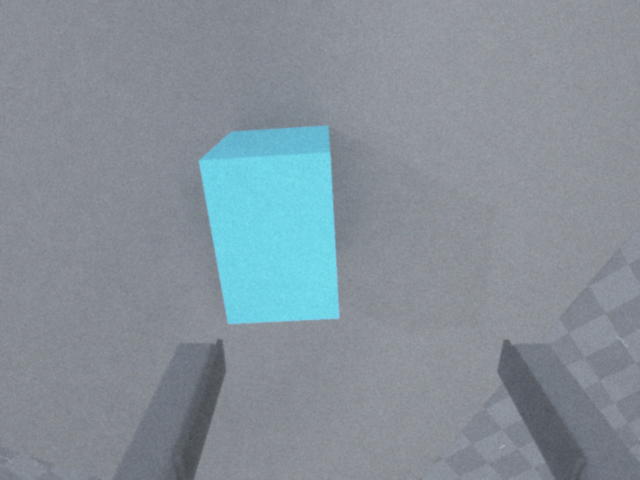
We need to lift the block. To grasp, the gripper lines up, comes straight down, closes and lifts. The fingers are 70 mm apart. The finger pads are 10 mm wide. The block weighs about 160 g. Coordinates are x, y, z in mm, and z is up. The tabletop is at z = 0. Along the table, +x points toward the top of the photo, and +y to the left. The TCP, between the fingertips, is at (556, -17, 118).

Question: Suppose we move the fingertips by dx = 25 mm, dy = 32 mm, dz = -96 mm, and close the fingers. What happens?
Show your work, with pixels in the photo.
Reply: Open fingertips: (192, 164) and (353, 164)
Their height above the table: 22 mm
Way in: clear.
The fingers overlap it by 35 mm from their tips.
Width at the pads: 46 mm
Once gripped, the pads press on it about 5° from head-on.
Weight: about 160 g
Center of mass: (281, 218), 23 mm horizontally from the middle of where it's gripped
The pads can hold that.
Answer: It's held firmly, and lifts cleanly.

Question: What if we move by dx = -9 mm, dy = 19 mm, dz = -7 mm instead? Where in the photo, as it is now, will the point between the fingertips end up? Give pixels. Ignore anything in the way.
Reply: (290, 364)

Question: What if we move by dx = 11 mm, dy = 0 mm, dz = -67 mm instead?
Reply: (348, 220)
